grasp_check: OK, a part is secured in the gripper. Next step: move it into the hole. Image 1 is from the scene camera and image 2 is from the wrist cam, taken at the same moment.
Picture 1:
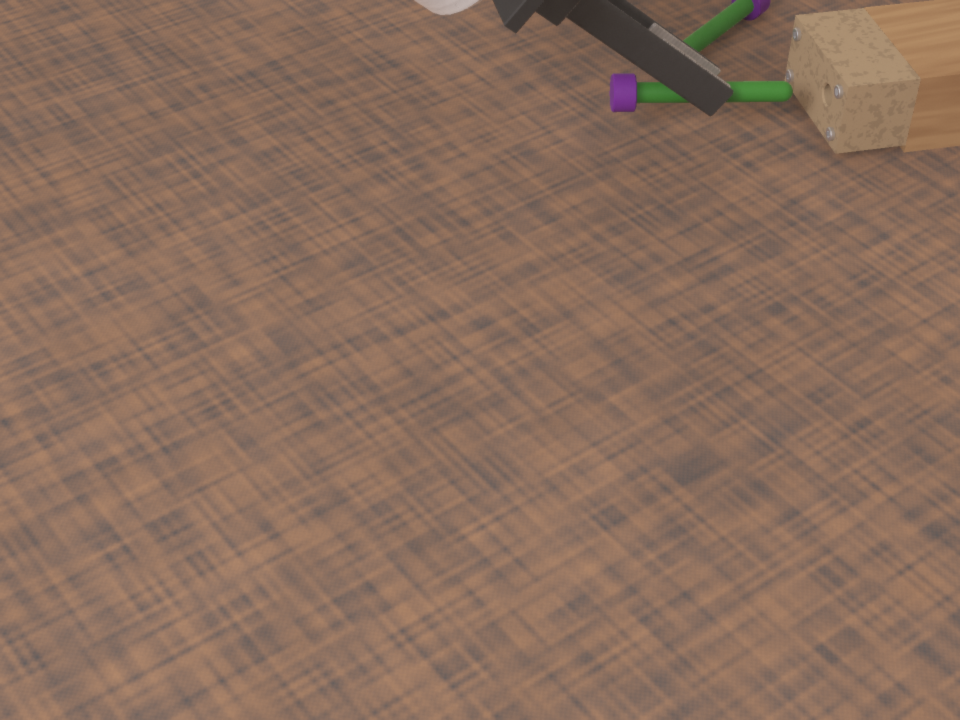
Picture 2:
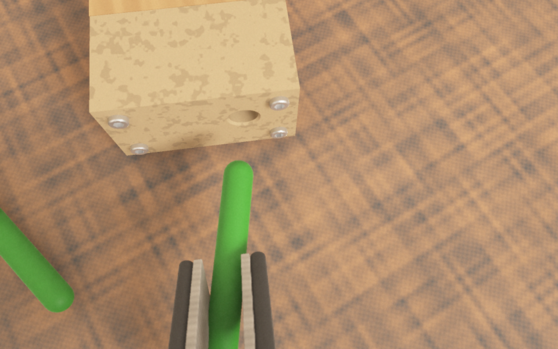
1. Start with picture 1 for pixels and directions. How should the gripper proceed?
Swing the part's rear end 6 degrees toward the bottom of the picture and 10 degrees toward the viewer, pivoting on its tip. Shift the part 3 mm toward the bottom of the picture and 1 mm toward the viewer. Then slide it straight in.
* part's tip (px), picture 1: (792, 91)
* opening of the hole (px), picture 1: (827, 95)
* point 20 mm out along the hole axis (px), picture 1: (778, 100)
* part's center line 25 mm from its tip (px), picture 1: (727, 91)
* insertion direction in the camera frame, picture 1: [0.97, -0.14, 0.19]
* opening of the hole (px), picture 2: (243, 118)
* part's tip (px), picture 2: (239, 161)
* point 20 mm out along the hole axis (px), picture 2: (251, 184)
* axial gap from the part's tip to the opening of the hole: 14 mm
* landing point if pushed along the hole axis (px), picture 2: (234, 116)
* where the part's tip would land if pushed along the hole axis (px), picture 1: (825, 87)
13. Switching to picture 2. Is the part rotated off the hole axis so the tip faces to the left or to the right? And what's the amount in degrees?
11 degrees right
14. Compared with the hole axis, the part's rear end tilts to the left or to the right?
left
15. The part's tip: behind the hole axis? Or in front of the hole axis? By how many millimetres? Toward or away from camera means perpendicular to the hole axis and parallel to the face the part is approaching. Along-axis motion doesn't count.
2 mm in front
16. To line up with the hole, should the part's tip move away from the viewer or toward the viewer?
away
